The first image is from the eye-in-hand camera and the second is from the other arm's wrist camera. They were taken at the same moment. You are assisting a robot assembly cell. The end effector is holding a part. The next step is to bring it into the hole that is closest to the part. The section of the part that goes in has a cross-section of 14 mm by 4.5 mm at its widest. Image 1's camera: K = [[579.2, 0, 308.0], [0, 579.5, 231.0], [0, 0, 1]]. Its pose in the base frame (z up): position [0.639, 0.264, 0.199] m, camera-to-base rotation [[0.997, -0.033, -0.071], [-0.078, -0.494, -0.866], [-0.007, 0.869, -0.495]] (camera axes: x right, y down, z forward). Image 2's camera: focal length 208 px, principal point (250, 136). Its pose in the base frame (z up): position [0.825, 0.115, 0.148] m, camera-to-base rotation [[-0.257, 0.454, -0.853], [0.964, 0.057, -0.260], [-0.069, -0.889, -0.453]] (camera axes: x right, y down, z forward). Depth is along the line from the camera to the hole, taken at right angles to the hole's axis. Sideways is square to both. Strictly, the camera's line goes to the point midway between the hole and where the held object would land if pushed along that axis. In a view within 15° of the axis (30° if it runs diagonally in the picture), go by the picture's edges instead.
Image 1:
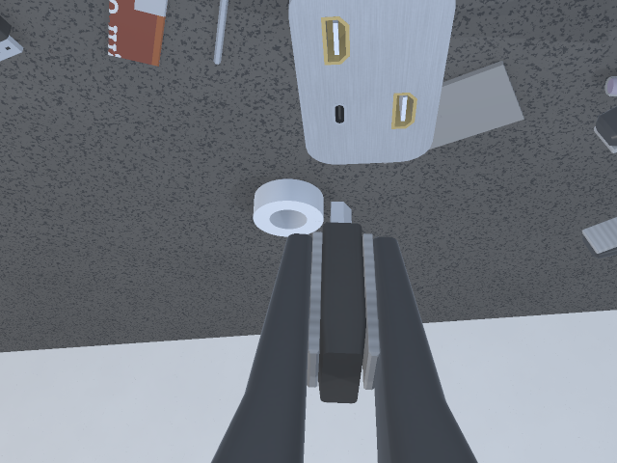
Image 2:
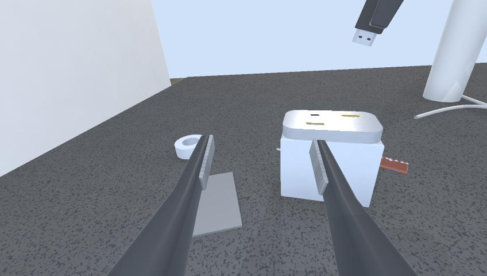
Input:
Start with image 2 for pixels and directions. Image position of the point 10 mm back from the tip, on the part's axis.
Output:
(368, 29)

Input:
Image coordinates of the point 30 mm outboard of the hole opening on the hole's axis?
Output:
(355, 81)

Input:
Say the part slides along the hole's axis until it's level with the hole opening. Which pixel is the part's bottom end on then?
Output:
(350, 116)

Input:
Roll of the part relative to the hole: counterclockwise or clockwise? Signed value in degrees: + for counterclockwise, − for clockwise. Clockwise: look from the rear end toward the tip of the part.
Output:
-5

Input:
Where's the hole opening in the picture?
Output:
(350, 116)

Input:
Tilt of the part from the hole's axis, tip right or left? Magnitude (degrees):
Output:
Left, 17°

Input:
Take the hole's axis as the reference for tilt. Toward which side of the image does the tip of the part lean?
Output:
Left

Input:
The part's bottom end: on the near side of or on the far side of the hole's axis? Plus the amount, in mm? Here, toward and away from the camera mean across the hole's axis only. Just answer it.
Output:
0 mm

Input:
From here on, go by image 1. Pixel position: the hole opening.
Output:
(336, 41)

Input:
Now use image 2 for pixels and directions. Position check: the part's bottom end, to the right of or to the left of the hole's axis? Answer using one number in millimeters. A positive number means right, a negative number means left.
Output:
0

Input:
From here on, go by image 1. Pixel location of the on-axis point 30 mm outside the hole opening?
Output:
(338, 126)

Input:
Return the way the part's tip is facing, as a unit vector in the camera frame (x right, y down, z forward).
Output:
[0.04, -0.68, 0.73]

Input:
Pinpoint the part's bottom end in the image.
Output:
(339, 224)

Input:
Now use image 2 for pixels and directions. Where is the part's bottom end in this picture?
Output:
(361, 44)

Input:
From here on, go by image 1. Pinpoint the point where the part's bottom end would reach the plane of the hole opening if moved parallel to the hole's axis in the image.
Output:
(335, 42)
